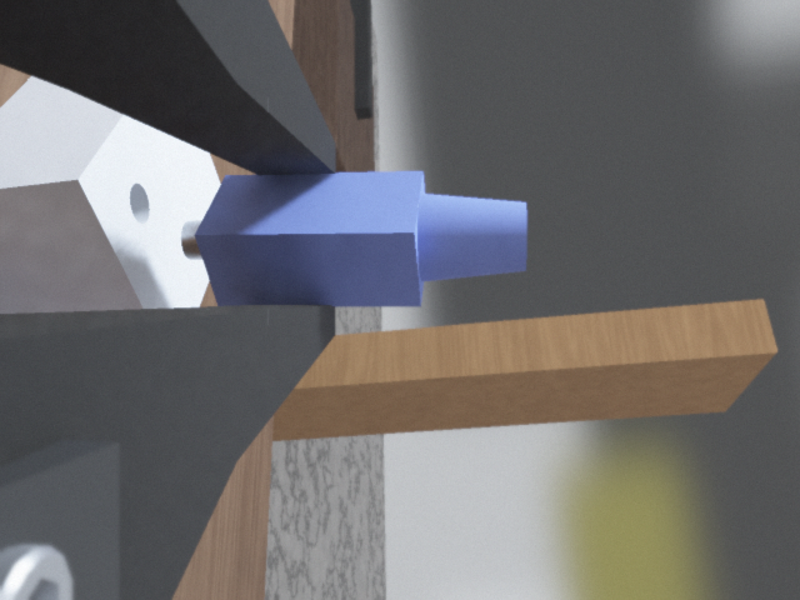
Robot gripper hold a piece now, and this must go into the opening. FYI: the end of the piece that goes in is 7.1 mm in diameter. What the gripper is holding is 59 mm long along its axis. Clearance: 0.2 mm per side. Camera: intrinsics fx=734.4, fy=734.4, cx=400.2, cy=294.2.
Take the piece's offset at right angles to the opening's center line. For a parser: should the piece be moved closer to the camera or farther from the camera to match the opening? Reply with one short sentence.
It should be moved farther from the camera.
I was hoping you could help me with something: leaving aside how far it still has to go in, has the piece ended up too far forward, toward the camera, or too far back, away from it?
forward
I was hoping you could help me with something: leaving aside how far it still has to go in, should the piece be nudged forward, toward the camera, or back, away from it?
back
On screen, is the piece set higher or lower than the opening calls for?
lower
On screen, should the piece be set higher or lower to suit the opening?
higher
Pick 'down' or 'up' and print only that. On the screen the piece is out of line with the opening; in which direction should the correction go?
up
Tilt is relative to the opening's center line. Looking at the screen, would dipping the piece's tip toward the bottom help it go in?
Yes
